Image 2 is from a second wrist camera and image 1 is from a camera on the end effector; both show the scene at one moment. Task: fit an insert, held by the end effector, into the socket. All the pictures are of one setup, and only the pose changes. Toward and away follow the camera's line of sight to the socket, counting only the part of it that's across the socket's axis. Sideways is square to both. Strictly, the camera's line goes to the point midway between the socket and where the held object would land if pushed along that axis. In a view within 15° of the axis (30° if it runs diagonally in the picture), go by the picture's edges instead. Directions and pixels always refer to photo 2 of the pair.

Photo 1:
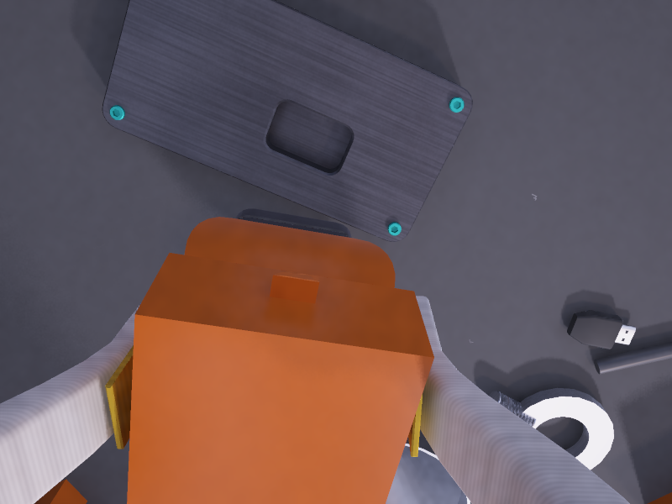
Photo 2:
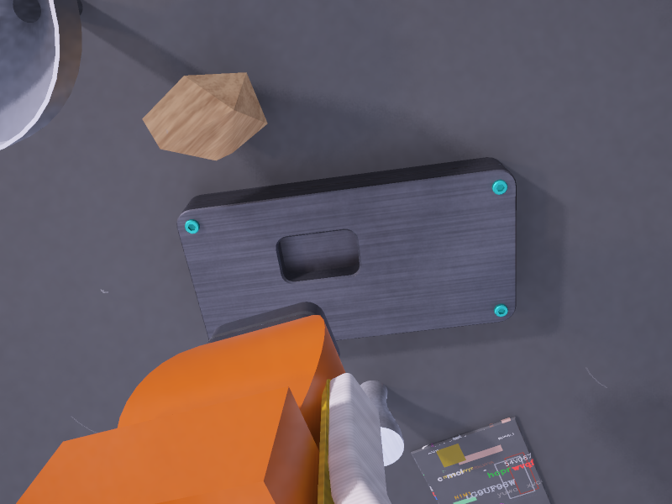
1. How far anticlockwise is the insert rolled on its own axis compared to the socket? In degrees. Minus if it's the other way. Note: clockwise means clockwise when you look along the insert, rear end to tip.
+12

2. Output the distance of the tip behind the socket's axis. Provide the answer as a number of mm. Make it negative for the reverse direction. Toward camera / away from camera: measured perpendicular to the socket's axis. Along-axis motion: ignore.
-9.5

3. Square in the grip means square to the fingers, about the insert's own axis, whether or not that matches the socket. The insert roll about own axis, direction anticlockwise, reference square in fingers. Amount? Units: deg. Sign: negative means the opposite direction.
-11

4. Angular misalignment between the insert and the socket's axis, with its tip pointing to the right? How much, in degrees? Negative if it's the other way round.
+5

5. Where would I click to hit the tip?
(277, 342)

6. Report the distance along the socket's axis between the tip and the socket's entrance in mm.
64.0 mm

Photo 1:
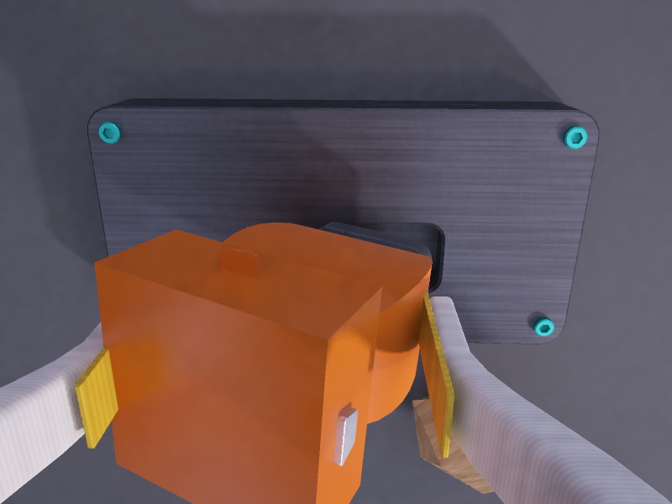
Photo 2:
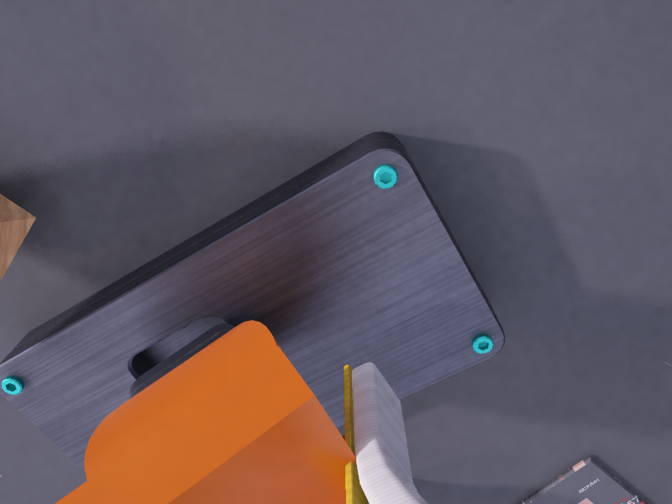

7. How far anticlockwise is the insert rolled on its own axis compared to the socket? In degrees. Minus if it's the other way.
-4

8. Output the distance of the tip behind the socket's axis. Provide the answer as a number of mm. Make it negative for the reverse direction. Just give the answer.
-1.4

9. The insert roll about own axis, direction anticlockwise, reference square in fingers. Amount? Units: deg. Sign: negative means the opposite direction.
-4

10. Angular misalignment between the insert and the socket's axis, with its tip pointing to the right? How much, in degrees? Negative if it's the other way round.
-16

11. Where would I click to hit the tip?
(197, 377)

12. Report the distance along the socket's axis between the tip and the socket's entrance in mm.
5.3 mm

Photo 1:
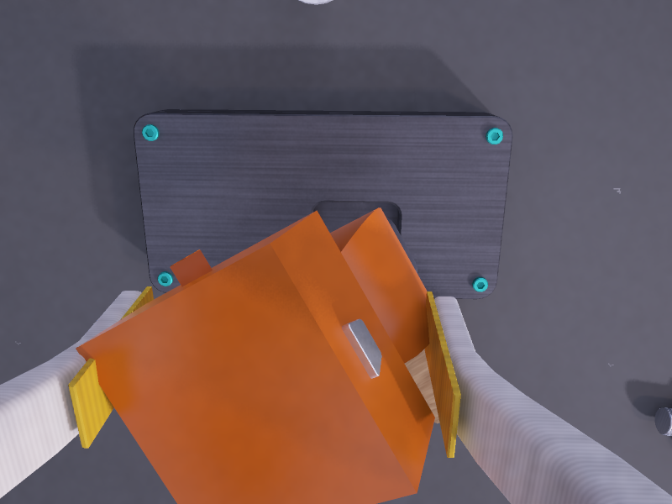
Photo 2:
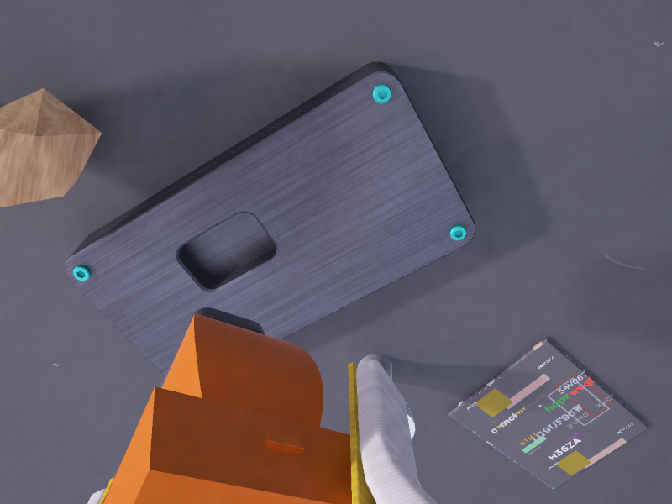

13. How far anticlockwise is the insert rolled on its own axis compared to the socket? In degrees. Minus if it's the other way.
+32

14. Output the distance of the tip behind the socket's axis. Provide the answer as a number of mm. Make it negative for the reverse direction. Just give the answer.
+3.1

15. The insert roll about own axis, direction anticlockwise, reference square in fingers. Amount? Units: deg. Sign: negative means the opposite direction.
+31

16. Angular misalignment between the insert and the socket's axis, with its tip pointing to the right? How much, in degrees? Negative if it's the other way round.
-10

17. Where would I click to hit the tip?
(210, 362)

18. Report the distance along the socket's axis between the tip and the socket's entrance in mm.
43.3 mm

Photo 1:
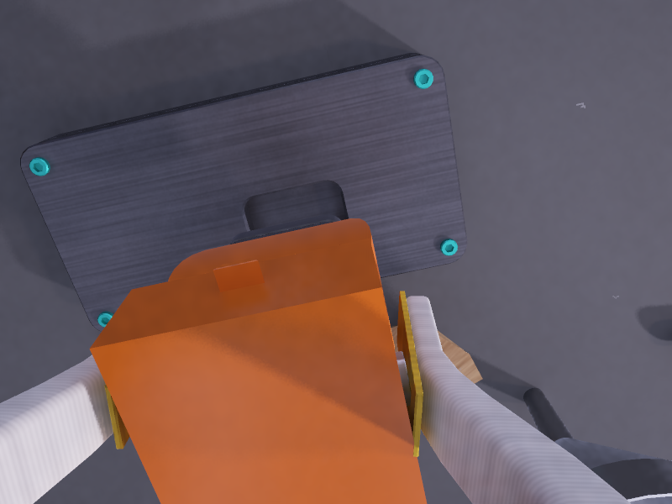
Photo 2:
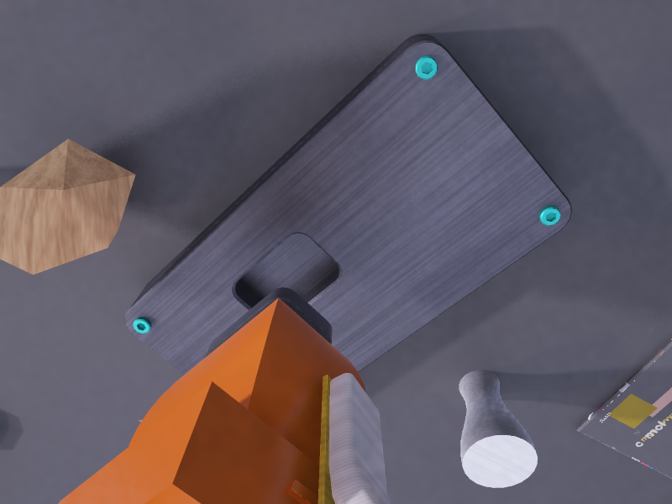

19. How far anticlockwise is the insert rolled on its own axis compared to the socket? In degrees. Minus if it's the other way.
0

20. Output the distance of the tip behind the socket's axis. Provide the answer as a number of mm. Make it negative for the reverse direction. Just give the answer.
0.0

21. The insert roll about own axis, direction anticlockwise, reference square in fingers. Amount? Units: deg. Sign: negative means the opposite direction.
+13

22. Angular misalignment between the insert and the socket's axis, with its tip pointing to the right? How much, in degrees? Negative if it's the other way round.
0

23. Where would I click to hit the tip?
(270, 337)

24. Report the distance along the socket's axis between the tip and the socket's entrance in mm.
24.1 mm

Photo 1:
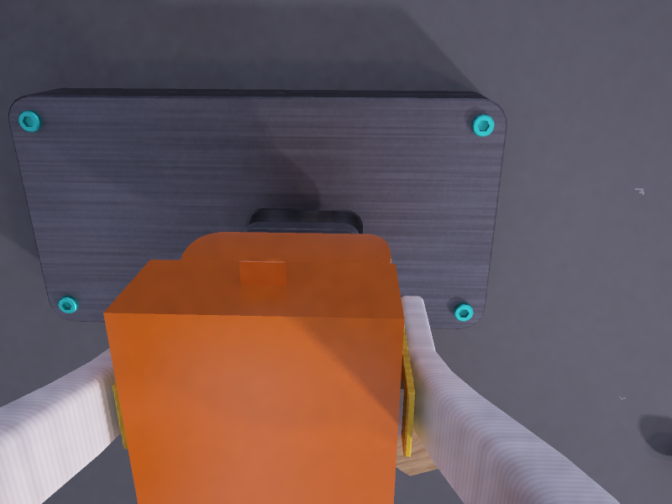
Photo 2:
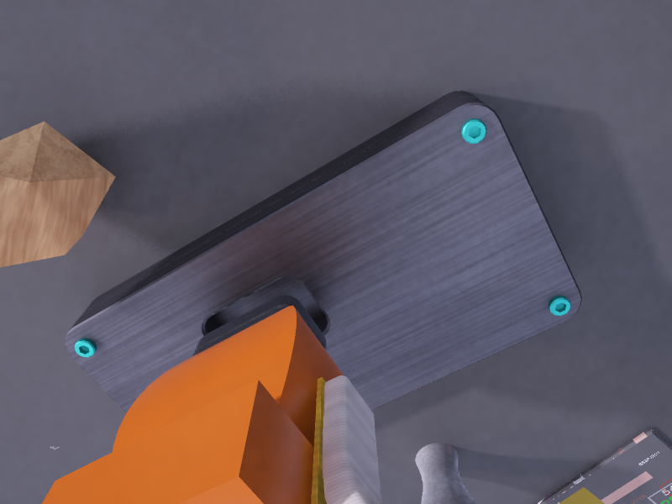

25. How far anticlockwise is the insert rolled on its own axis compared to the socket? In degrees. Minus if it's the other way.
0

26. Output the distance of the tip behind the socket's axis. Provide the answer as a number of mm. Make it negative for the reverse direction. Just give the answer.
0.0

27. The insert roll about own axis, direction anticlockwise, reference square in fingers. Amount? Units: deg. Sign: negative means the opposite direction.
0

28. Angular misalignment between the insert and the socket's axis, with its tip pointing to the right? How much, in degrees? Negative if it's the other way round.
0

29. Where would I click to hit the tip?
(262, 341)

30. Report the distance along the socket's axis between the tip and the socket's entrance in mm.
5.9 mm
